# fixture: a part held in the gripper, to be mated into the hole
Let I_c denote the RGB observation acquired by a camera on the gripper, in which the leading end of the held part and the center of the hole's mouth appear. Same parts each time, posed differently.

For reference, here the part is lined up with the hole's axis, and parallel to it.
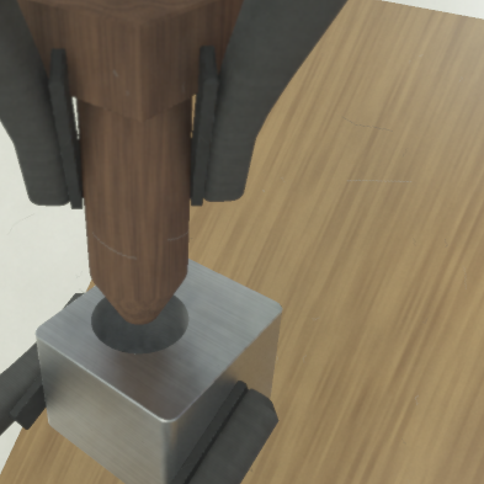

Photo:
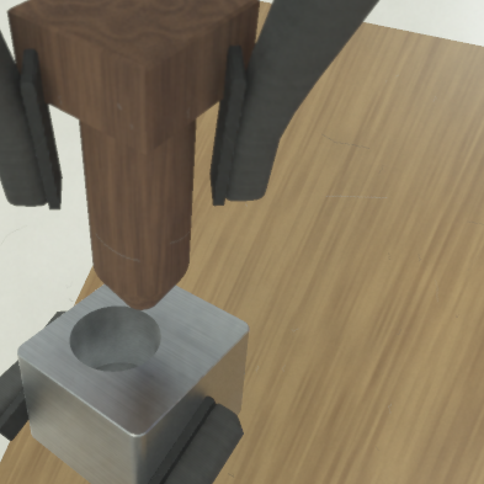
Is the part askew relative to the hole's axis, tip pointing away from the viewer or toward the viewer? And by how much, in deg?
Away, 9 degrees
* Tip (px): (142, 295)

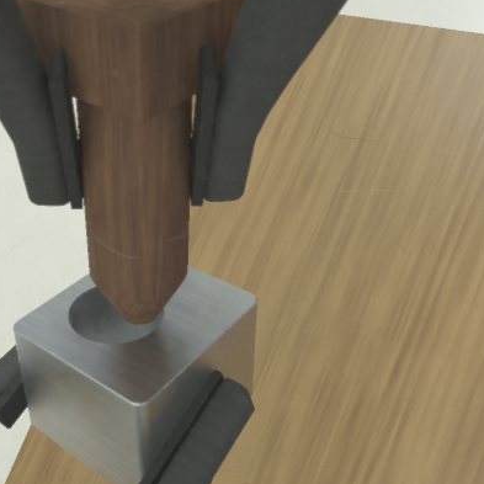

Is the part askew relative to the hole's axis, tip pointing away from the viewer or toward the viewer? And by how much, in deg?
Away, 4 degrees
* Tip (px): (139, 311)

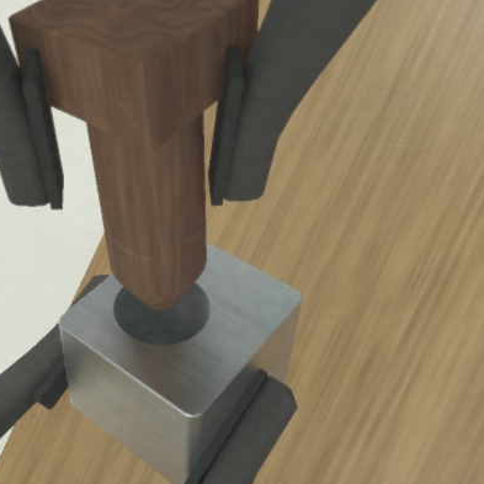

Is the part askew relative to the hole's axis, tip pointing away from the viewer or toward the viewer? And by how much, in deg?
Away, 3 degrees
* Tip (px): (161, 295)
